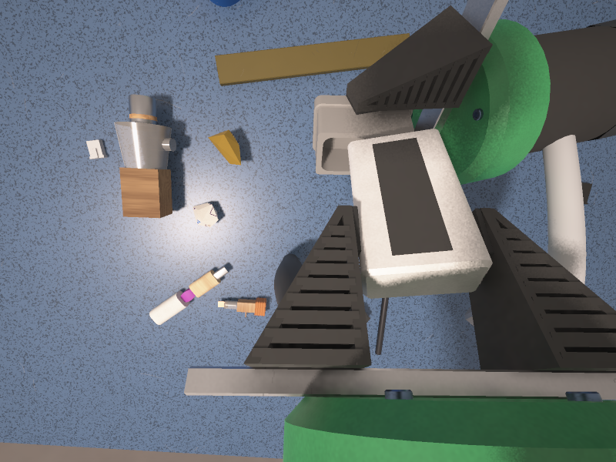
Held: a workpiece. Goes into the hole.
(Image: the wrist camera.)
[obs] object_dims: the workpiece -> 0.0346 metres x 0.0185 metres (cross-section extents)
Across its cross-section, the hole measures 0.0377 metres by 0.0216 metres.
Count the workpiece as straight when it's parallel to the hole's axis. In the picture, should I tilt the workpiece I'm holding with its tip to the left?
No
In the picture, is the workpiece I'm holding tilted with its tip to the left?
Yes
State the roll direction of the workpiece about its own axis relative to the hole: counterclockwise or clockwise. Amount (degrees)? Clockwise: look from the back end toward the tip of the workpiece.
counterclockwise, 13 degrees
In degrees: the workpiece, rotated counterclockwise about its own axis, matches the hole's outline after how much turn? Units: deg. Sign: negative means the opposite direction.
-13
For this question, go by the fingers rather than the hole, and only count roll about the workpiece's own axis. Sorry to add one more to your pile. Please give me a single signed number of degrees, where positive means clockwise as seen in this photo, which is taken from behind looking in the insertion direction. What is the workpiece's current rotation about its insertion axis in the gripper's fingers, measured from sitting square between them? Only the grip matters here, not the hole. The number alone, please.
-13
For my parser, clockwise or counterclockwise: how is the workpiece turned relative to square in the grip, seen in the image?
counterclockwise
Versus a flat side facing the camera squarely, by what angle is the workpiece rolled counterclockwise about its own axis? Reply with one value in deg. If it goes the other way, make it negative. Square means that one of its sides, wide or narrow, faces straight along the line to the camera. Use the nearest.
-11
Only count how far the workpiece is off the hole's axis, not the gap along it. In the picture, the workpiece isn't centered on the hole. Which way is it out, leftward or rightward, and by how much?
Rightward, 12.4 mm
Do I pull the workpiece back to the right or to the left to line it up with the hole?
left
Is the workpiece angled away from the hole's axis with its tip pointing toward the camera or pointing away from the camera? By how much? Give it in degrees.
away, 6 degrees
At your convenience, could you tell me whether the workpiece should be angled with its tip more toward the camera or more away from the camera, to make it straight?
Toward
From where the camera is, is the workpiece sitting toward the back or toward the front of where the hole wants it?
front
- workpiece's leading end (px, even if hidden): [391, 151]
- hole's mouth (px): [362, 156]
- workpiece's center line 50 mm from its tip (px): [415, 256]
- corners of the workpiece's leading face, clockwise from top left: [350, 142], [435, 129], [429, 161], [353, 171]
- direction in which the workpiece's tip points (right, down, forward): [0.01, -0.81, 0.59]
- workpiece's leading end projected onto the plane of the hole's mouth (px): [387, 132]
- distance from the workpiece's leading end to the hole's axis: 16.6 mm
